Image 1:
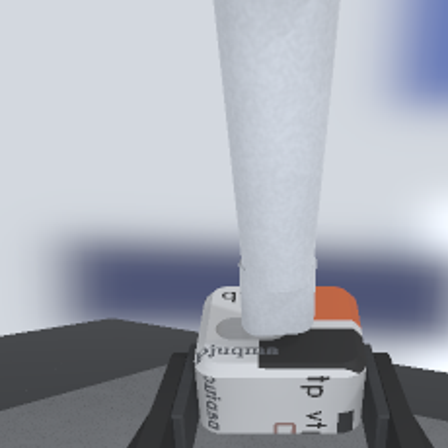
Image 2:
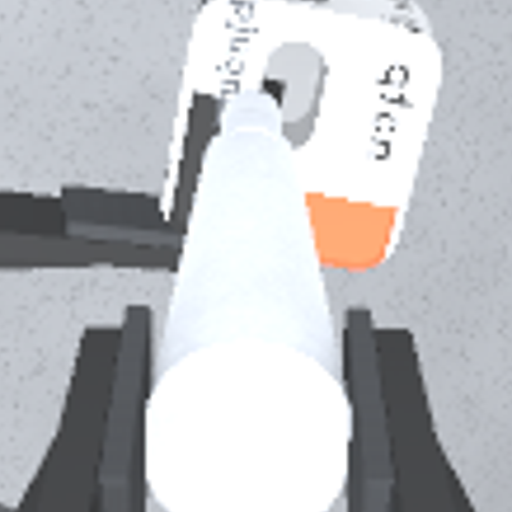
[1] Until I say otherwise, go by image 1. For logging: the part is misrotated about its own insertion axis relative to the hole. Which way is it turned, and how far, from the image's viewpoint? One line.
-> counterclockwise 8 degrees

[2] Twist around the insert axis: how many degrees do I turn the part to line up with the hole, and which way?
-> 8°, clockwise

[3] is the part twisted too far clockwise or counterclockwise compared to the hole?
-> counterclockwise

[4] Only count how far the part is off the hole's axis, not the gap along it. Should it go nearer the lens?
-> No

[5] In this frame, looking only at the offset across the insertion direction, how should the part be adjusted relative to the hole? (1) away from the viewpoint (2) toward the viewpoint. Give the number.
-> 1

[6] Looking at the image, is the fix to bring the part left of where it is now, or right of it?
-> The fix is to bring it left.
